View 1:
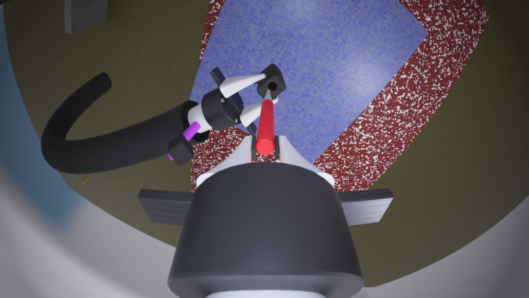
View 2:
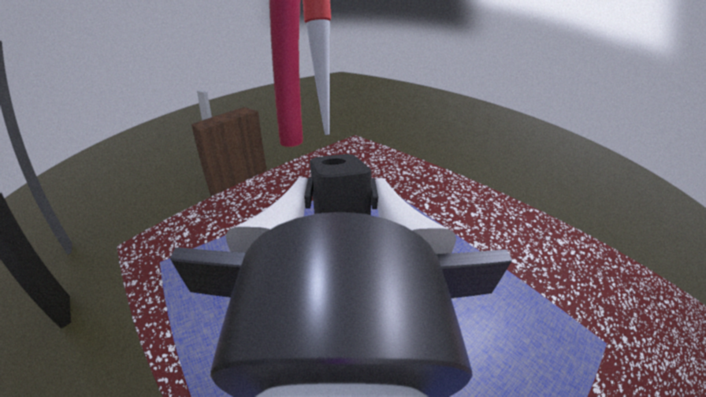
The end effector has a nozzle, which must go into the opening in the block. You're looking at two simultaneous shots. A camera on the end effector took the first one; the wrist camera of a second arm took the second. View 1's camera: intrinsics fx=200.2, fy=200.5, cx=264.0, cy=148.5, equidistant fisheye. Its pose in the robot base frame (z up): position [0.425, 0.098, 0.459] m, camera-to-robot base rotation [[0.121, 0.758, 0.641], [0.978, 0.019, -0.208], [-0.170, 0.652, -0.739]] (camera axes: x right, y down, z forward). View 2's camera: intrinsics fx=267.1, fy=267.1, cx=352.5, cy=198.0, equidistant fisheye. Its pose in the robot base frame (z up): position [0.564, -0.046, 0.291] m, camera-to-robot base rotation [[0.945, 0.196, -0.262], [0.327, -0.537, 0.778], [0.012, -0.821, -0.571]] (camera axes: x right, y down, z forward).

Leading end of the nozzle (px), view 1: [268, 90]
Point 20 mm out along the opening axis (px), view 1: [273, 91]
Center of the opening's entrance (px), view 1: [272, 86]

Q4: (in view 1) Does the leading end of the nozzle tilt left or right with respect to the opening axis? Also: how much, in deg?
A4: 1.5° right

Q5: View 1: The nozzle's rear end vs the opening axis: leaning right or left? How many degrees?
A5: 1.5° left
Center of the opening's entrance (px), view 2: [333, 161]
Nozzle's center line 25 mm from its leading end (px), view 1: [268, 96]
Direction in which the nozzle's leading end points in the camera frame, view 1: [0.03, -0.54, 0.84]
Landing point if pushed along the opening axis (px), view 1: [268, 86]

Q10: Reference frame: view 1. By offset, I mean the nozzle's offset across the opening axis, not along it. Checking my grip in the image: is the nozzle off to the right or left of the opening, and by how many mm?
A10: Left, 5.3 mm

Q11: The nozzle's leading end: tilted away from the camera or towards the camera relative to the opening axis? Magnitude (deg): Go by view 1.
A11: 2.1° away

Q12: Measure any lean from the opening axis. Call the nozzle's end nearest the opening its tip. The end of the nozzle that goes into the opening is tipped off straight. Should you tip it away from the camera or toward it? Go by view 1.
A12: toward
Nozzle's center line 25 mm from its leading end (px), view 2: [322, 77]
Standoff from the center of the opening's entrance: 14.0 mm
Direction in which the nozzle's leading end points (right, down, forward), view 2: [0.07, 0.91, 0.41]
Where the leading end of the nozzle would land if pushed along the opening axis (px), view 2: [328, 164]
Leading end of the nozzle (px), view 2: [327, 134]
